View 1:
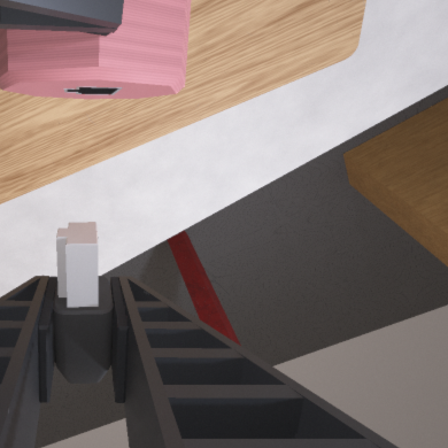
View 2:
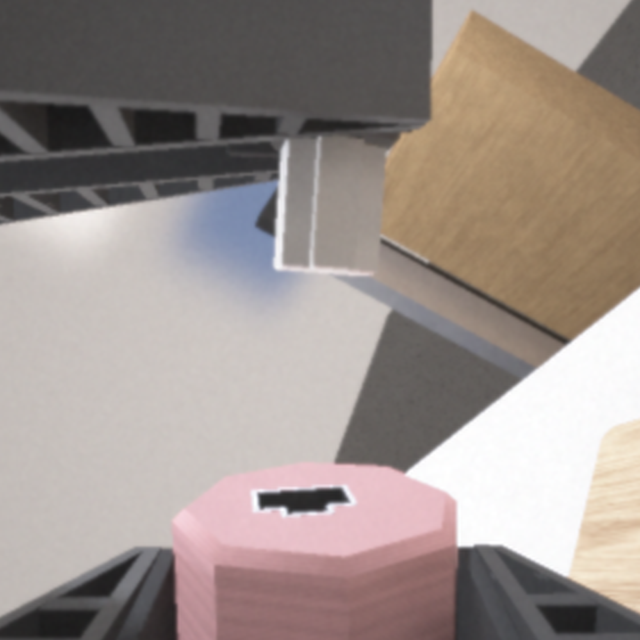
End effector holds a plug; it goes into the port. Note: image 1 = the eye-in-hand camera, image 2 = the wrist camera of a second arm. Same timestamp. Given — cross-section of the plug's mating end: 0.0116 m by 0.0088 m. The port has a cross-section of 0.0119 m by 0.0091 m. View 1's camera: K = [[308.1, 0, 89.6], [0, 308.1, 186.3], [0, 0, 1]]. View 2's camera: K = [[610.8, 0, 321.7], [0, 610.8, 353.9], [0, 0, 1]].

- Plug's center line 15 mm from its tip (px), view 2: (332, 146)

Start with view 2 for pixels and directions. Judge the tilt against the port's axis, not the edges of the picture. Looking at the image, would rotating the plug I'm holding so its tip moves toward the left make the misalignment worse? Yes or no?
Yes
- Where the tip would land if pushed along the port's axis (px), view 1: (83, 92)
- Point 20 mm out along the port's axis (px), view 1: (94, 193)
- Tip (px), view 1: (82, 232)

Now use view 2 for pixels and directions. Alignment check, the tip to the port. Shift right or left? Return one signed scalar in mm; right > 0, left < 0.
-3

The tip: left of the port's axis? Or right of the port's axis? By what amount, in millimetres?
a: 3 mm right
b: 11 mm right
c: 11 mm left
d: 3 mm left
a
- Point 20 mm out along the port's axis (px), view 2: (299, 345)
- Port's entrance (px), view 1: (96, 91)
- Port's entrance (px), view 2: (302, 497)
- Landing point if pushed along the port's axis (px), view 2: (328, 502)

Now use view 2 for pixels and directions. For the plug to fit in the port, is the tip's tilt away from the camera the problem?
No

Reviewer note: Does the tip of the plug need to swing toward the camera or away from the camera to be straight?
The tip needs to swing 2° away from the camera.
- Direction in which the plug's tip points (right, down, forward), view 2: [-0.07, 1.00, 0.07]

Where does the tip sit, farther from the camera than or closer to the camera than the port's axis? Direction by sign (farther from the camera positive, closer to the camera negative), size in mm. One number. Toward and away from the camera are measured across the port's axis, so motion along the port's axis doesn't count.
-2

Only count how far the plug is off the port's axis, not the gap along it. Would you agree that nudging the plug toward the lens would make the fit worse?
Yes
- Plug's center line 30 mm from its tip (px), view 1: (83, 344)
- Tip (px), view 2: (324, 271)

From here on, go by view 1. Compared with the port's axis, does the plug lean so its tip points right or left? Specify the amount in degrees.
Left, 1°
